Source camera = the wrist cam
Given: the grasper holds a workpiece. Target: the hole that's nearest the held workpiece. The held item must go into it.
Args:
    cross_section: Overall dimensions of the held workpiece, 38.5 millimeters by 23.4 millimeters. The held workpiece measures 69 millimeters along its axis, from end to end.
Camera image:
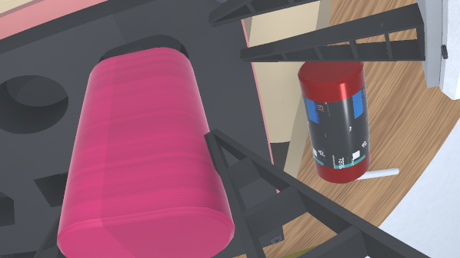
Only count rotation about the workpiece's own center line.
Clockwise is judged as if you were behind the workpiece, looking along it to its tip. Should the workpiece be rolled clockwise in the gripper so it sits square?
No

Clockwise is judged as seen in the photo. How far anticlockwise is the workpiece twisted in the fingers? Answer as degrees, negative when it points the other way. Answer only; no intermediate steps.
-17

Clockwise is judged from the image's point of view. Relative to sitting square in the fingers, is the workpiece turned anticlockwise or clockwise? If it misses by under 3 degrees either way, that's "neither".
Clockwise
